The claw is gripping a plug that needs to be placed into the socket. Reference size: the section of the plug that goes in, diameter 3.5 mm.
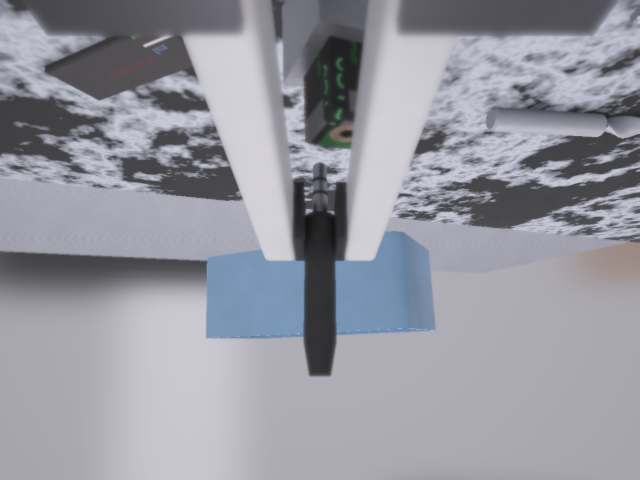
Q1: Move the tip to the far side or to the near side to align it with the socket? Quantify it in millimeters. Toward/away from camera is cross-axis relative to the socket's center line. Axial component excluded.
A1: 15.6 mm to the near side

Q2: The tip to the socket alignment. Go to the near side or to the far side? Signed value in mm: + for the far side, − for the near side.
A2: -15.6

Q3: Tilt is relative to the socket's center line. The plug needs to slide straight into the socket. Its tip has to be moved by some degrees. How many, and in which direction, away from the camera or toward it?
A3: 7 degrees, toward the camera.

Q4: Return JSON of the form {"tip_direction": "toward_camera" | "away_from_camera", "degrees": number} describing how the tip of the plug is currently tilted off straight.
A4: {"tip_direction": "away_from_camera", "degrees": 7}

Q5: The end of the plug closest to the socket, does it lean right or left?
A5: It leans right.

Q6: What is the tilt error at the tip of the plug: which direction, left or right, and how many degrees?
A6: Right, 2°

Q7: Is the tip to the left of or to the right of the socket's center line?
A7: Left

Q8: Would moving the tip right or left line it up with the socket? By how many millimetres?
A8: 6.8 mm right

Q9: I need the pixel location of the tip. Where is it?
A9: (320, 164)

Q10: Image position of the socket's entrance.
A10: (348, 133)

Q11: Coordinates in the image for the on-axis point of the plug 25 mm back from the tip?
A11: (320, 261)

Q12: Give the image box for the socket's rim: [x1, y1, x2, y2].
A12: [339, 129, 357, 137]

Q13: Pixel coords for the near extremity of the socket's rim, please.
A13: (348, 129)

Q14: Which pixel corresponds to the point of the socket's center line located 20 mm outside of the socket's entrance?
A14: (352, 223)

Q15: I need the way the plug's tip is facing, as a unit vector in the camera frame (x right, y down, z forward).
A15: [0.00, -0.94, 0.34]

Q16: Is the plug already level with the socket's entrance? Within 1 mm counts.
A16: Yes

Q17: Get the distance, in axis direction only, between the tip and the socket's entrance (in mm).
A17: 0.3

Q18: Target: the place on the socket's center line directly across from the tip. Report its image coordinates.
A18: (348, 135)

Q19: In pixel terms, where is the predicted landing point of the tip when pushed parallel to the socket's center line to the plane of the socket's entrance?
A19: (319, 163)

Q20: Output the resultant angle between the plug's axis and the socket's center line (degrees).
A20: 7
